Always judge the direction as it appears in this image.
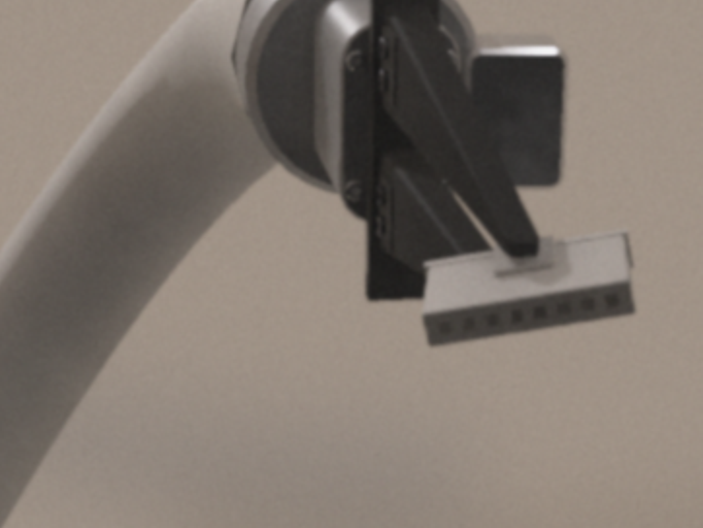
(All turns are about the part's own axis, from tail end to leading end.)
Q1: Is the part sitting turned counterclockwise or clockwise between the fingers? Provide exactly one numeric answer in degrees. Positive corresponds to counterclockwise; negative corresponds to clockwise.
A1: +13
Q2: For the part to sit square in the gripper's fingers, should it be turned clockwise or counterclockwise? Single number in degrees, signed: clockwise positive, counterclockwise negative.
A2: +13
